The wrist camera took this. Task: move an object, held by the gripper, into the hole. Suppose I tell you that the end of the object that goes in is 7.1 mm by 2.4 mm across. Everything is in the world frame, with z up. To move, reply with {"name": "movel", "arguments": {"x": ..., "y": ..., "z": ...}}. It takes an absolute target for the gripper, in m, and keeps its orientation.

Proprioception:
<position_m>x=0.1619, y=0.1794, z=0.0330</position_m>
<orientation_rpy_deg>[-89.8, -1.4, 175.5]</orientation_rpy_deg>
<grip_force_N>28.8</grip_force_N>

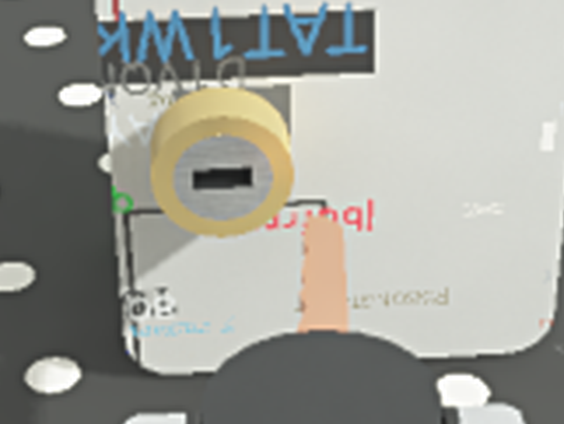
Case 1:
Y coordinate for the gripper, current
0.1794 m
